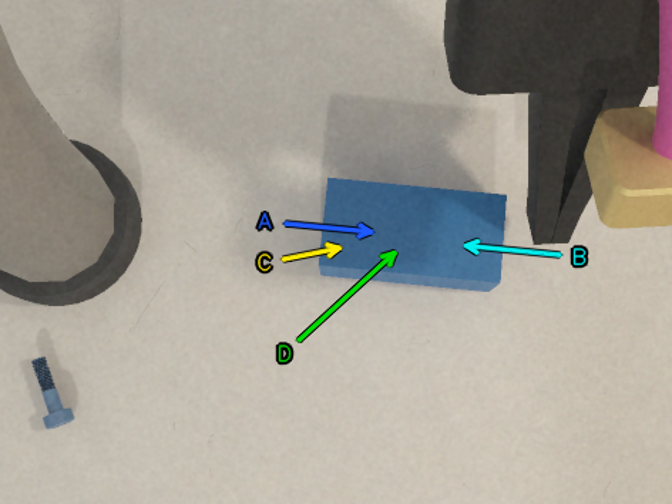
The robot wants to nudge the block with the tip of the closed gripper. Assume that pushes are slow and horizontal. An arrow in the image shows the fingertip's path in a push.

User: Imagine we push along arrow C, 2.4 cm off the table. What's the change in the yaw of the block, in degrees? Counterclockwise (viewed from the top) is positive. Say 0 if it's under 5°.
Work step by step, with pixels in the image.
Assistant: The push goes from (283, 259) to (339, 248).
In the image, it goes mostly right.
The center of mass is at (410, 236).
The push's line passes through the center of mass.
Pushing right, through the center of mass, slides it with almost no turn.
Answer: 0
